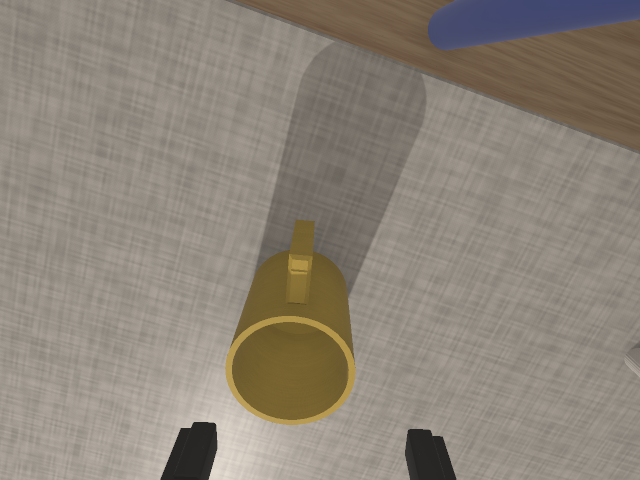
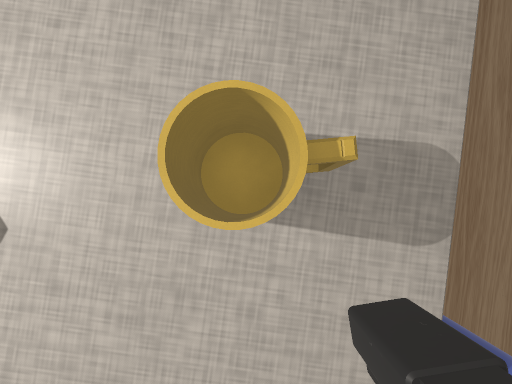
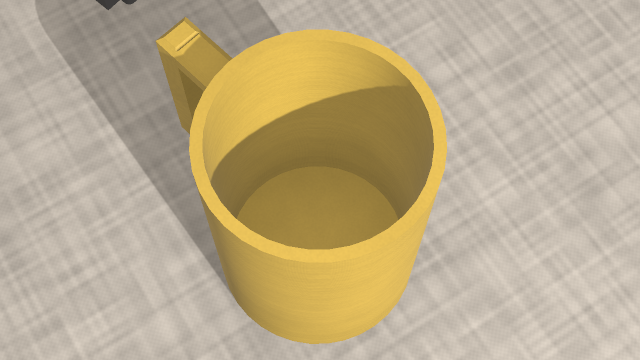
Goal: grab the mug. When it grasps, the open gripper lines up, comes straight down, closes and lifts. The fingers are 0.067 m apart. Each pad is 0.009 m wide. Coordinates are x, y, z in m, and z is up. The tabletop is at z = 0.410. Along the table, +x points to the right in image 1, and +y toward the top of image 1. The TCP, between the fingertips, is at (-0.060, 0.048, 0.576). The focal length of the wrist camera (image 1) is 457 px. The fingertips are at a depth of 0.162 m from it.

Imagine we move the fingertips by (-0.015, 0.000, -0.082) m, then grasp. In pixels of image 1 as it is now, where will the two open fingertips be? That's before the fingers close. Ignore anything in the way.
(222, 319) and (350, 323)

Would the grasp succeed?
No.

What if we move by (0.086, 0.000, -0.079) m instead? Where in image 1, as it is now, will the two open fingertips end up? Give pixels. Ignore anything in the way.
(418, 321) and (547, 326)

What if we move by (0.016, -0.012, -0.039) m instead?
(273, 391) and (424, 396)
